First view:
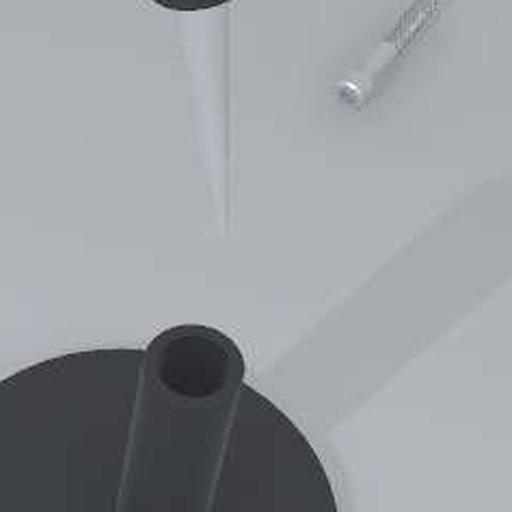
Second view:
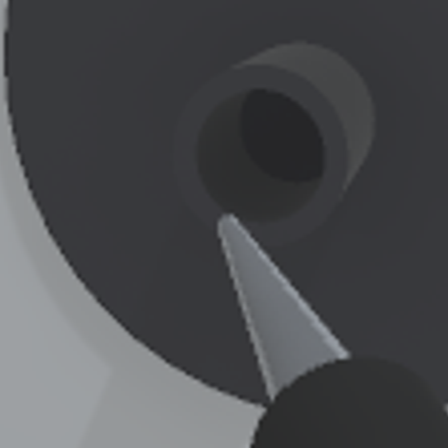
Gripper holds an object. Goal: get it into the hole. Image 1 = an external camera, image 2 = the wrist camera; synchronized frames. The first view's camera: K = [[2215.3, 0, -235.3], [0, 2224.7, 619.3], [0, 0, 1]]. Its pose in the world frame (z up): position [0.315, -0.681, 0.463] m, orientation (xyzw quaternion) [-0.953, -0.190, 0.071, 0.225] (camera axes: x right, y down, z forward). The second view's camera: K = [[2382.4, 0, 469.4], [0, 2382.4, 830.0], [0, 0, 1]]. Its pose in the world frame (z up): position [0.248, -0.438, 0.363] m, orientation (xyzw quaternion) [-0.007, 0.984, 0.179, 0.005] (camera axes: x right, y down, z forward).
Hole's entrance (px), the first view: [193, 366]
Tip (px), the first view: [223, 230]
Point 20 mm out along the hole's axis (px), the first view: [205, 311]
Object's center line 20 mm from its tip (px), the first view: [214, 140]
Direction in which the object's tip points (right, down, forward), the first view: [0.22, 0.74, 0.64]
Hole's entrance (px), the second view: [260, 156]
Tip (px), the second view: [227, 224]
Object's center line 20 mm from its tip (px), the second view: [269, 303]
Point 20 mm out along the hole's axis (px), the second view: [243, 172]
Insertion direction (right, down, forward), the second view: [0.01, -0.35, 0.94]
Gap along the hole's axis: 42.6 mm
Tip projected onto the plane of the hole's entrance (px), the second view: [264, 184]
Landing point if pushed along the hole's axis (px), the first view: [196, 353]
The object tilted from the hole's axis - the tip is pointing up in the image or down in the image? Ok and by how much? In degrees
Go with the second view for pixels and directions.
16° up
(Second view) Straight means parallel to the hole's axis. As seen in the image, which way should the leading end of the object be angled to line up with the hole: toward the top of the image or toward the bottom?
bottom
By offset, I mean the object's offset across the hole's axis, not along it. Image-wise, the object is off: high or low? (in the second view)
Low
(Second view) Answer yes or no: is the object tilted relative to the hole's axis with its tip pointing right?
No
